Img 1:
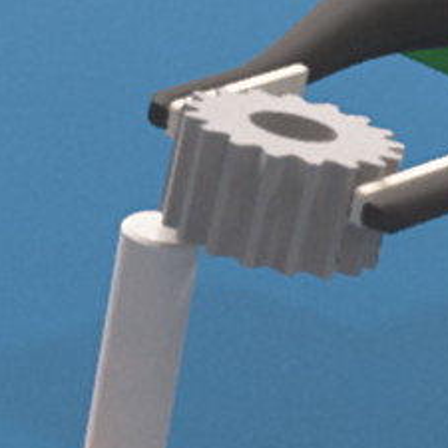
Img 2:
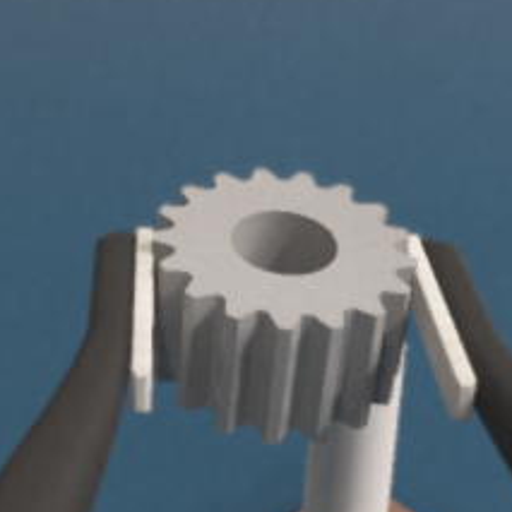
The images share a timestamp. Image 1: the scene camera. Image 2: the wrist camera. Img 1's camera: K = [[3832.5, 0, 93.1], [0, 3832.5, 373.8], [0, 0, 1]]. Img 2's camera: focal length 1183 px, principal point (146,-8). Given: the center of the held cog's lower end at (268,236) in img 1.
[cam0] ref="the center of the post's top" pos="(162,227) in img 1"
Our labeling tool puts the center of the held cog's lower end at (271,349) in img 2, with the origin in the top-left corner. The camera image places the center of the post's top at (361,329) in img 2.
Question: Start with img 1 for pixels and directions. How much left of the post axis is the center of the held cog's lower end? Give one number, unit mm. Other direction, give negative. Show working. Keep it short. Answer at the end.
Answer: Leading end at (268,236), post at (162,227)
Gap along the axis ≈ 1.6 mm
Pushed straight on, it lands at (266,248)
Its miss has a component of 105.5 px right
Scale that way ≈ 8.15 px/mm
Offset = 105.5 / 8.15 = 12.9 mm
=> -12.9
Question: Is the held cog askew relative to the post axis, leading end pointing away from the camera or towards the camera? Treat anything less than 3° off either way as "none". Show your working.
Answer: Leading end at (268,236)
10 mm back along its center line: (285,160)
If it were straight, that would be at (282,162)
The difference has a component of 3.1 px away from the camera
At about 3.13 px/mm, that's 3.1 / 3.13 = 1.0 mm
Its top leans asin(1.0 / 10) = 6° that way, so its leading end points towards the camera
=> Towards
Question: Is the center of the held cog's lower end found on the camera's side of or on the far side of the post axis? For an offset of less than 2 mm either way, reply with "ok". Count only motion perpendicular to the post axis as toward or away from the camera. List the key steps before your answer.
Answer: Img 1: leading end at (268,236), post at (162,227)
Img 2: leading end at (271,349), post at (361,329)
Let g be the gap along the axis, d the offset away from img 1's camera, and s the offset to the right in img 1
s ≈ 13.0 mm
In img 1 it looks 1.0 mm out along the axis: 0.92 g + 0.4 d - 0.01 s = 1.0
In img 2 it looks -9.5 mm across the axis (right is positive): 0.74 d - 0.67 s = -9.5
Solving: g = 1.7 mm, d = -1.1 mm
=> ok
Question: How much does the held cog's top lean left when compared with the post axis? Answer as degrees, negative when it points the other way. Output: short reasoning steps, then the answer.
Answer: Leading end at (268,236)
10 mm back along its center line: (285,160)
If it were straight, that would be at (282,162)
The difference has a component of 3.3 px right
At about 8.24 px/mm, that's 3.3 / 8.24 = 0.4 mm
Its top leans asin(0.4 / 10) = 2° that way, so its leading end points left
=> -2
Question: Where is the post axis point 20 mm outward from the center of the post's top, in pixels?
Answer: (188,77)
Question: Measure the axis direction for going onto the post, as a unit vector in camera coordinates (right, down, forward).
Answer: [-0.15, 0.89, 0.44]
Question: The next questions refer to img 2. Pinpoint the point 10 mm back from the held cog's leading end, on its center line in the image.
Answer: (280,275)
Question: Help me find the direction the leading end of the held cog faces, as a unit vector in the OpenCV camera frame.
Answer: [-0.05, 0.91, 0.41]
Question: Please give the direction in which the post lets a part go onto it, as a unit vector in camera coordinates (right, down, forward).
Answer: [-0.02, 0.95, 0.31]
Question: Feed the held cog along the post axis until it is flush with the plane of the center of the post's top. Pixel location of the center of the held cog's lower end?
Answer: (270,362)
